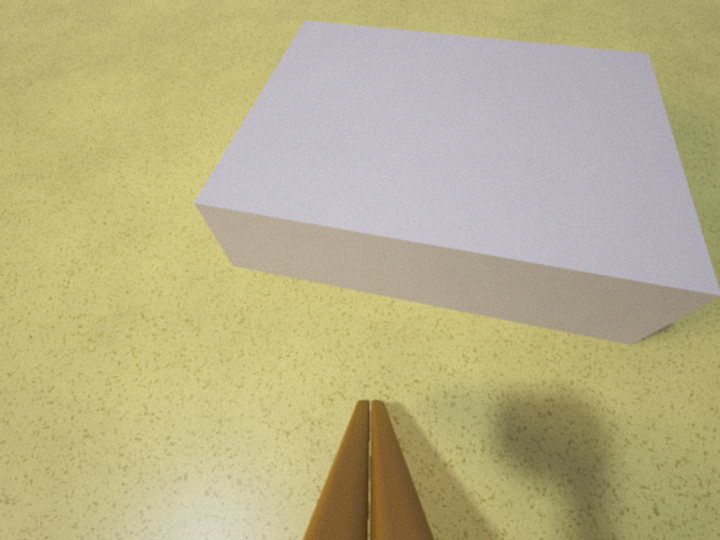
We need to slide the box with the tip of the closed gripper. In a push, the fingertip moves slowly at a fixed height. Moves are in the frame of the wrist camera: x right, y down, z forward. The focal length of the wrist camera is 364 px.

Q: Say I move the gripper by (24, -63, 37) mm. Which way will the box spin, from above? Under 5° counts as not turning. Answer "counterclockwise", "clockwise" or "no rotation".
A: no rotation

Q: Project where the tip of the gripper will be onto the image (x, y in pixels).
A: (424, 229)

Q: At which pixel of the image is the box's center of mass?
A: (443, 158)
